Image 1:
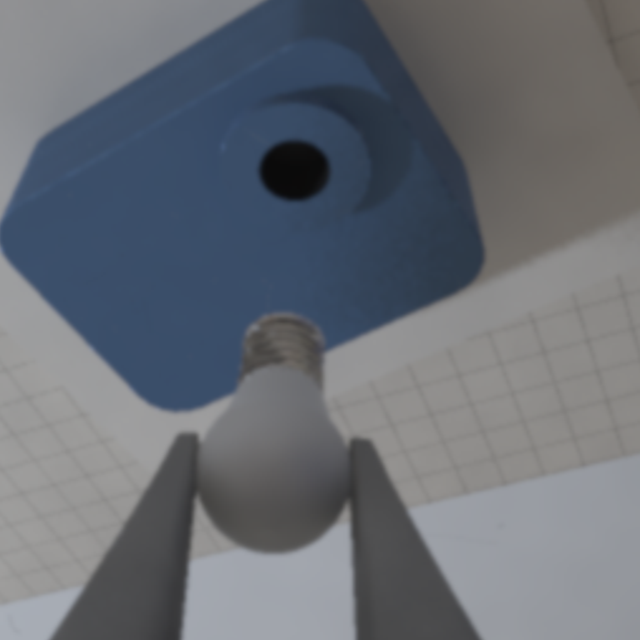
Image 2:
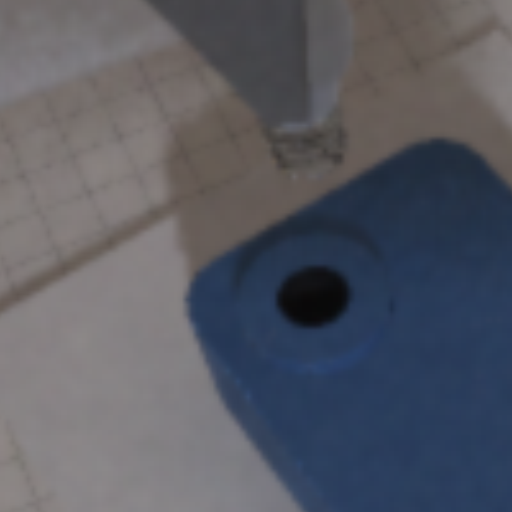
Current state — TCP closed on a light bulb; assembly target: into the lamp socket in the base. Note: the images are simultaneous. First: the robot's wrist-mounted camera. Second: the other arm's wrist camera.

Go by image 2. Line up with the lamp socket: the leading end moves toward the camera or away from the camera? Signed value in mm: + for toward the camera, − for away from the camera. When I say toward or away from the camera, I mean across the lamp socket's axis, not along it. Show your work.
Image 2: leading end at (308, 148), lamp socket at (313, 296)
Image 1: leading end at (284, 342), lamp socket at (294, 171)
Let g be the gap along the axis, d the offset away from image 2's camera, and s the offset to the right in image 2
s ≈ 4.7 mm
In image 2 it looks 21.3 mm out along the axis: 0.57 g + 0.82 d - 0.01 s = 21.3
In image 1 it looks -0.4 mm across the axis (right is positive): 0.98 d + 0.22 s = -0.4
Solving: g = 39.6 mm, d = -1.5 mm
So: -1.5
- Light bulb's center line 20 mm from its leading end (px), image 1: (275, 445)
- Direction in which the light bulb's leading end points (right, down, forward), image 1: [0.08, -0.59, 0.81]
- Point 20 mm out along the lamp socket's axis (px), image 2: (295, 226)
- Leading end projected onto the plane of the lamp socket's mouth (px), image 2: (342, 297)
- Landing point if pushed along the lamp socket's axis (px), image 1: (291, 195)

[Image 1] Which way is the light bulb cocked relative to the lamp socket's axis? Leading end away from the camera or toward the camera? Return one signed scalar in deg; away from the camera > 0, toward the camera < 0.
0
